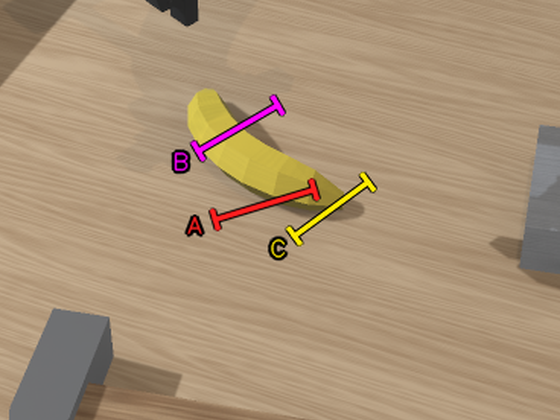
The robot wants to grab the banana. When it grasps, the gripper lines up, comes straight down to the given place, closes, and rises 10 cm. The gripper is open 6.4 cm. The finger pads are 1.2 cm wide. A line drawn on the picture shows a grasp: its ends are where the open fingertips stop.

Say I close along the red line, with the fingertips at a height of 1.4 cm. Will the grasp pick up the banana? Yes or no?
No
